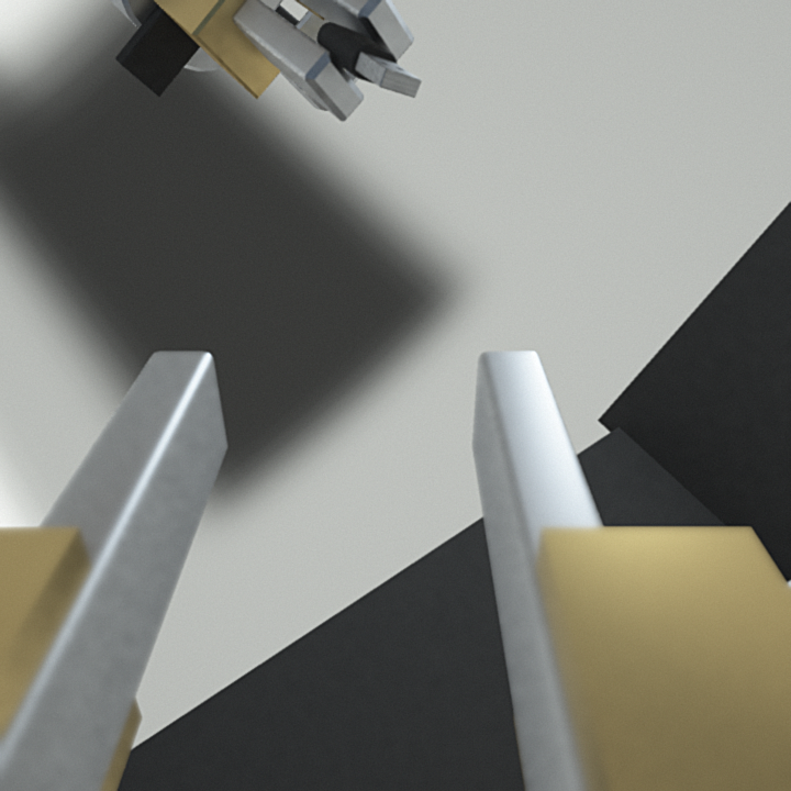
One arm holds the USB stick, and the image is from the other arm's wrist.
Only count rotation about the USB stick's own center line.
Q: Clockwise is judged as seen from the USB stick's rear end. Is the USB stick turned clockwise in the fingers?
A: yes
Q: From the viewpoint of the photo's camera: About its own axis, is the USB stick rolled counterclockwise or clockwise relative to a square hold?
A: counterclockwise
